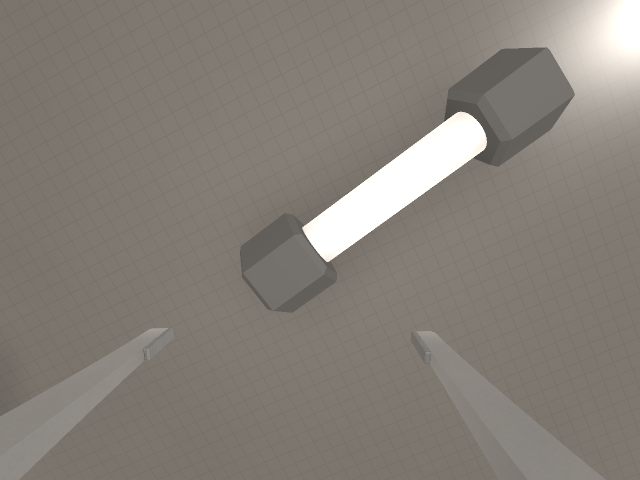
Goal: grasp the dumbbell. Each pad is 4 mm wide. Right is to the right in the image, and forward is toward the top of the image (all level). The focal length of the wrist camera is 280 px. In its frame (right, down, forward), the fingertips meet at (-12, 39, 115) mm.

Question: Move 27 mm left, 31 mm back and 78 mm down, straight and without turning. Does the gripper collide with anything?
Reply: Yes.

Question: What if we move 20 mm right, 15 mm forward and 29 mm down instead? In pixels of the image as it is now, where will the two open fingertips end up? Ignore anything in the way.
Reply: (240, 279) and (433, 280)

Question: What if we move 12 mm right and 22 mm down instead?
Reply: (222, 312) and (421, 314)
